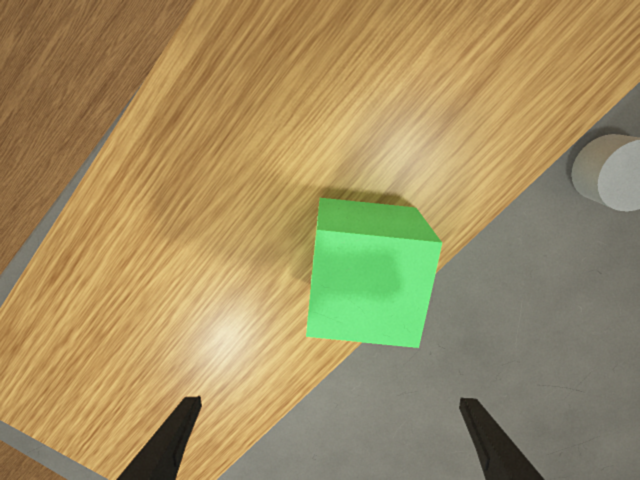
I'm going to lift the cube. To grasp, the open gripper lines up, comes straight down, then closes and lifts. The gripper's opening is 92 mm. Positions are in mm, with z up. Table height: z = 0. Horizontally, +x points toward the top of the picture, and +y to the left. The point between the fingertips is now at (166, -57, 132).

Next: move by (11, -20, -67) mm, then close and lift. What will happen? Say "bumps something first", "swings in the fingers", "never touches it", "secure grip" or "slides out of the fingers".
never touches it
